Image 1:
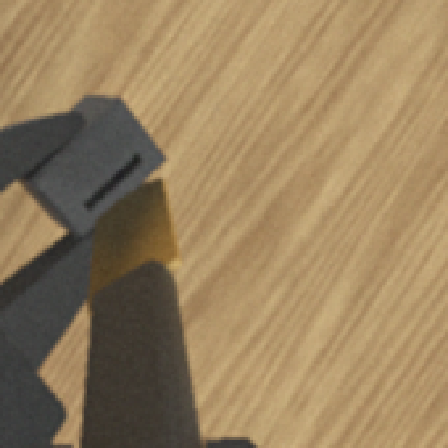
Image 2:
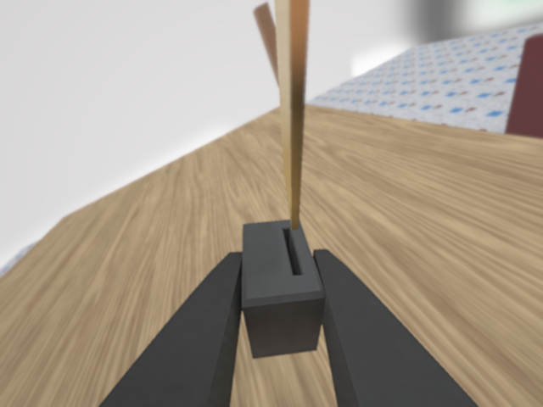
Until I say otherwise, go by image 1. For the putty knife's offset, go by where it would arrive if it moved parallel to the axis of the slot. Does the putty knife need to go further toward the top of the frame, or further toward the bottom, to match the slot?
Further toward the top
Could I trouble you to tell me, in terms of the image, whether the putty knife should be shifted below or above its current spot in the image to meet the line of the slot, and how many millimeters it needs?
Above, 1.3 mm
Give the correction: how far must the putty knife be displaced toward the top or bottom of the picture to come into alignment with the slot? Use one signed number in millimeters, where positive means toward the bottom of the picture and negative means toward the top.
-1.3 mm
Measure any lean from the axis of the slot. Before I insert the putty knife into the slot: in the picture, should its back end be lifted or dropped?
Lifted
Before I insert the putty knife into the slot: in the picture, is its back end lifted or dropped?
Dropped
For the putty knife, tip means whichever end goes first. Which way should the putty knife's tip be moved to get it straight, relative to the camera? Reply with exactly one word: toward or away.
toward
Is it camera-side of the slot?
Yes.
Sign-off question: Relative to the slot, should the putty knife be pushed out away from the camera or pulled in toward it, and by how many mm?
Out away from the camera, 1.7 mm
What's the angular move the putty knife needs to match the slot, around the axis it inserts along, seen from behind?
3 degrees counterclockwise
